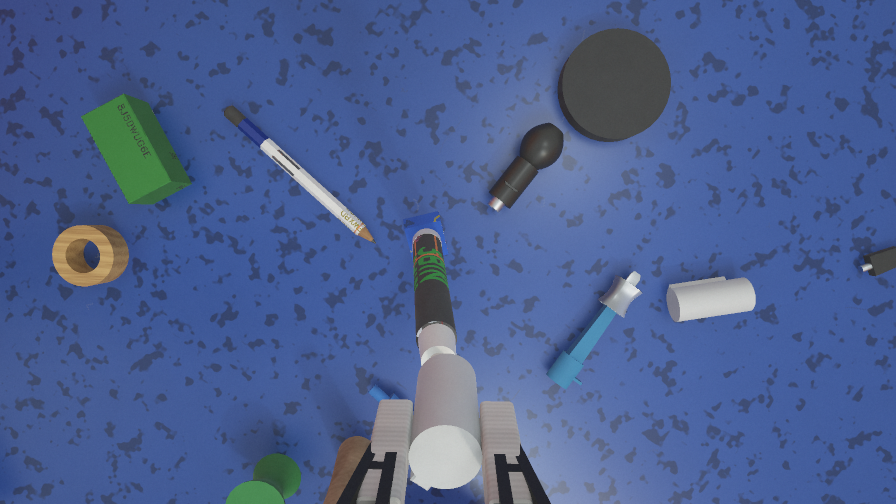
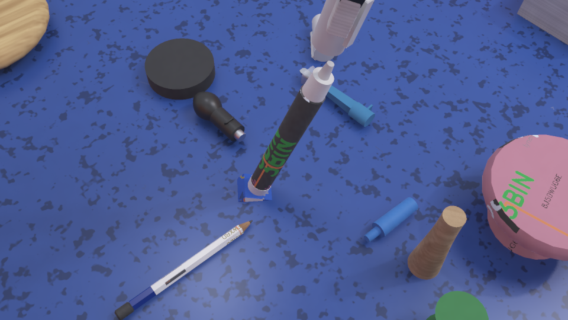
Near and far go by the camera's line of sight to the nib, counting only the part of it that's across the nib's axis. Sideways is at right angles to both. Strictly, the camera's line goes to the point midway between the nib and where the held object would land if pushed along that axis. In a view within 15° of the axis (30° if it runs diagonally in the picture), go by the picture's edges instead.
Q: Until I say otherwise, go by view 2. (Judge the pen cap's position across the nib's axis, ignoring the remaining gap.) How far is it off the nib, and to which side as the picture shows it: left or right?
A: 6.3 mm to the left
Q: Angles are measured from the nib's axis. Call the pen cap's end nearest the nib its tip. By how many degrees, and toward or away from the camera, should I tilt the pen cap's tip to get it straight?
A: 6 degrees, toward the camera.
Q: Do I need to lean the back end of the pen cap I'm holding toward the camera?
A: No.
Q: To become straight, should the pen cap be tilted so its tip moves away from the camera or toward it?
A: It should be tilted so its tip moves toward the camera.
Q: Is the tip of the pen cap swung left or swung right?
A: It's swung right.
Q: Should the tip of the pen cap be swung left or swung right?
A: It should be swung left.
